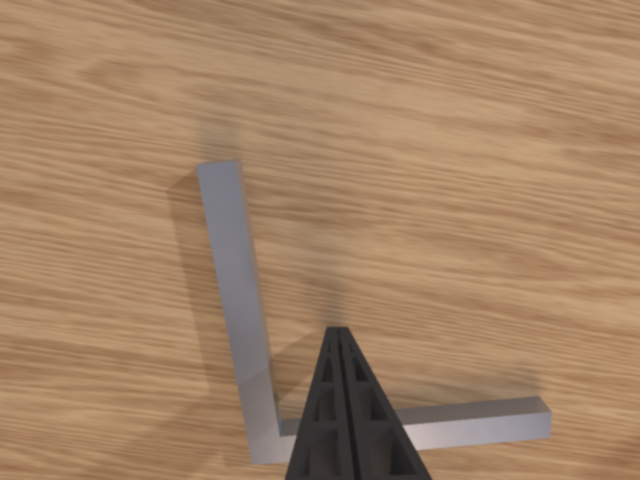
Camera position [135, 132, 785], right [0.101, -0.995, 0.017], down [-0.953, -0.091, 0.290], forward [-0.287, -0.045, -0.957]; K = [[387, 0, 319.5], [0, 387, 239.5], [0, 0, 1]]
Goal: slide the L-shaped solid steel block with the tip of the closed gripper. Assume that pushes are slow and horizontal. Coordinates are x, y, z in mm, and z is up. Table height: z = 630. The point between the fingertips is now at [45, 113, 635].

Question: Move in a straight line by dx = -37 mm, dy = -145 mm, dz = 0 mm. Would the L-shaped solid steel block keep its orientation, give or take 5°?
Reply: Yes

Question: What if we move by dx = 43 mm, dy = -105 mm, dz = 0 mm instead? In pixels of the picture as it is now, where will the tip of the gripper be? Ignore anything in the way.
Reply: [595, 269]

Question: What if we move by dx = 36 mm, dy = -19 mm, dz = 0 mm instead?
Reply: [390, 267]

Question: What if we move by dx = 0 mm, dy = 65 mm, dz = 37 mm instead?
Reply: [155, 381]
